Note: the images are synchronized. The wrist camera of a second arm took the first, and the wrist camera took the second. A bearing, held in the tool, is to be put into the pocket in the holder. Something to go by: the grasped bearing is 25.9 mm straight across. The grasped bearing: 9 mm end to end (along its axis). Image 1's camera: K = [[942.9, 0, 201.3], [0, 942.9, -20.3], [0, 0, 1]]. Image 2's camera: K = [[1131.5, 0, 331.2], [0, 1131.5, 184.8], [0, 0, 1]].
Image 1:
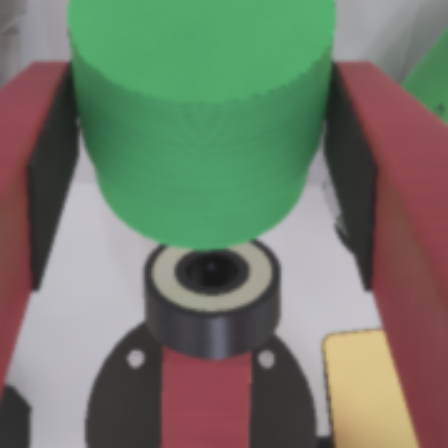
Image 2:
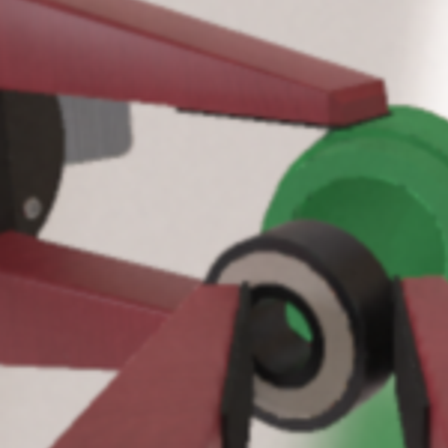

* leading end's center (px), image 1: (212, 270)
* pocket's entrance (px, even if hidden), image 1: (201, 158)
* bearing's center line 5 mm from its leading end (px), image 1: (212, 292)
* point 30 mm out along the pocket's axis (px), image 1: (201, 264)
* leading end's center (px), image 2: (317, 314)
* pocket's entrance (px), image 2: (363, 257)
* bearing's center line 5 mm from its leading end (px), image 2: (296, 326)
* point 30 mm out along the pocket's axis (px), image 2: (321, 323)
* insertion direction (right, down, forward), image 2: [0.22, -0.24, 0.95]
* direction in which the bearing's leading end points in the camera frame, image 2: [0.52, -0.20, 0.83]
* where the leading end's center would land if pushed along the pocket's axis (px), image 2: (363, 245)
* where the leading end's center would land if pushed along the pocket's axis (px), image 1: (213, 158)
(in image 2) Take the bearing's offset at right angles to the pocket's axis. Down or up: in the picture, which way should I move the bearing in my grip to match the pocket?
down
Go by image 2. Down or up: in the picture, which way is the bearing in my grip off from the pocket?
up
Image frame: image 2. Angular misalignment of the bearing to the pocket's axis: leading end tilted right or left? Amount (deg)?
right, 19°
